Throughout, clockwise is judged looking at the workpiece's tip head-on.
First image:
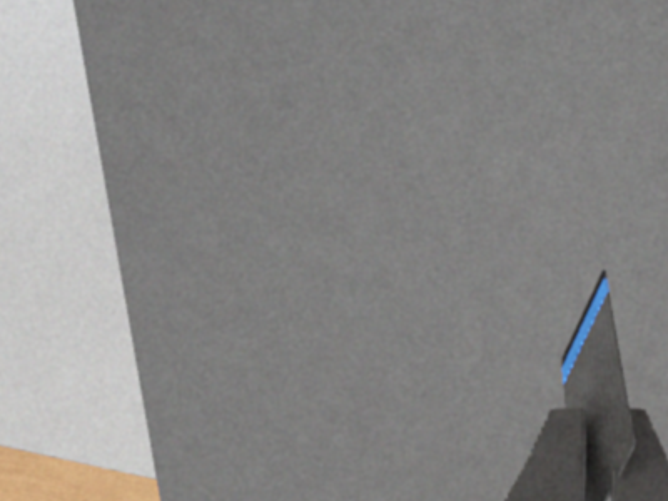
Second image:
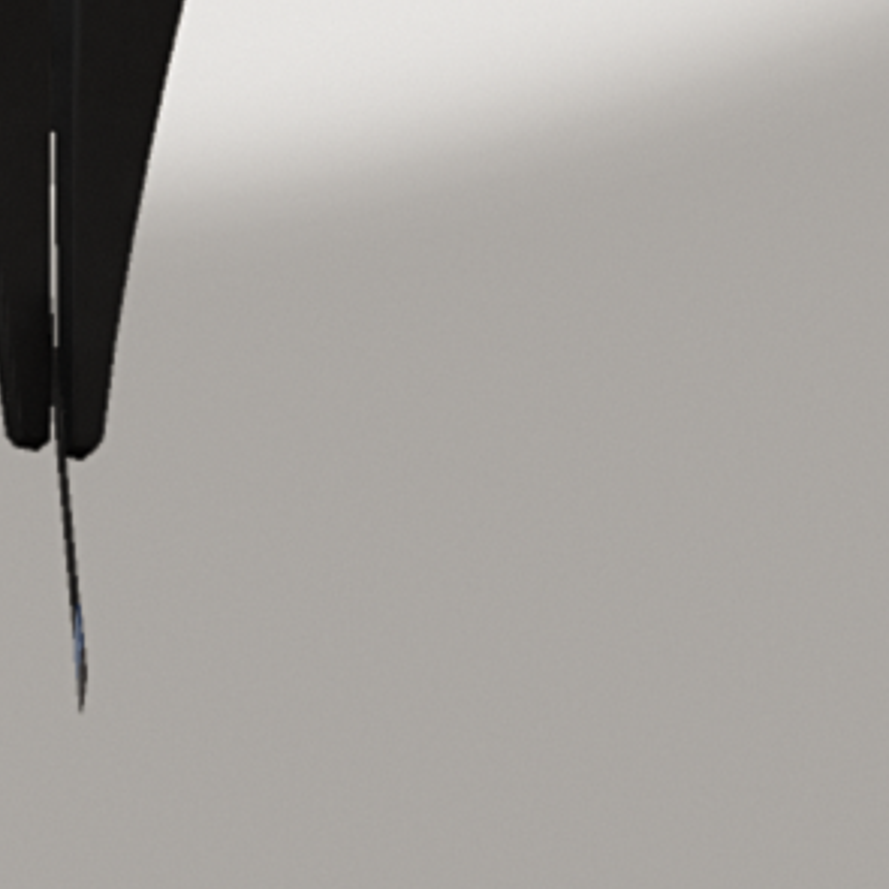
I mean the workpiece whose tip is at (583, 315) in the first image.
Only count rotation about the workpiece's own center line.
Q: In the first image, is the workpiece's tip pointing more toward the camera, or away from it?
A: Away
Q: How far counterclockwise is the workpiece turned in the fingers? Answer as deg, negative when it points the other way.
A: 24
